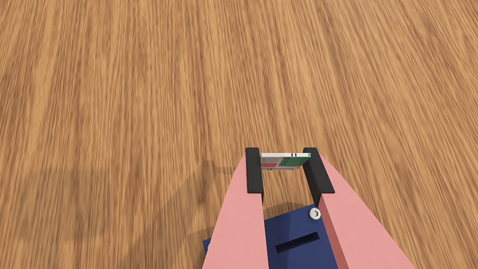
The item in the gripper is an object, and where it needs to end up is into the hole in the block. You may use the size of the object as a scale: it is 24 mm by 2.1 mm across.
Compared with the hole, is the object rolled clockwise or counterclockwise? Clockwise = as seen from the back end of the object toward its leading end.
clockwise

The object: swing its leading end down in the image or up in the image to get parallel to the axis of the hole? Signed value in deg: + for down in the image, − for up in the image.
0

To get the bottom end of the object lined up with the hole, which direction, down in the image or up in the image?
down

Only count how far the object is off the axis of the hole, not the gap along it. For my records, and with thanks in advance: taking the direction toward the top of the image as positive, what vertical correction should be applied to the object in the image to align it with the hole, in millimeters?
-41.6 mm

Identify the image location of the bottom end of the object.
[276, 168]

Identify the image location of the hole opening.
[297, 242]

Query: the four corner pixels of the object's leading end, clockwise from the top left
[257, 166], [296, 166], [296, 170], [257, 170]

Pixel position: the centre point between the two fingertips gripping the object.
[280, 154]

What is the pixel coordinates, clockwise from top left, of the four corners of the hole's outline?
[275, 245], [317, 231], [319, 239], [277, 253]

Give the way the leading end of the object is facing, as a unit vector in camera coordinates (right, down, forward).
[0.01, 0.34, 0.94]

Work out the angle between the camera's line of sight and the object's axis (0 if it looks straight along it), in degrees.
15 degrees

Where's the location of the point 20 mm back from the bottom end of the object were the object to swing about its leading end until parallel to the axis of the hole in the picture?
[281, 160]

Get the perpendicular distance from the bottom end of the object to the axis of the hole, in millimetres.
43.0 mm
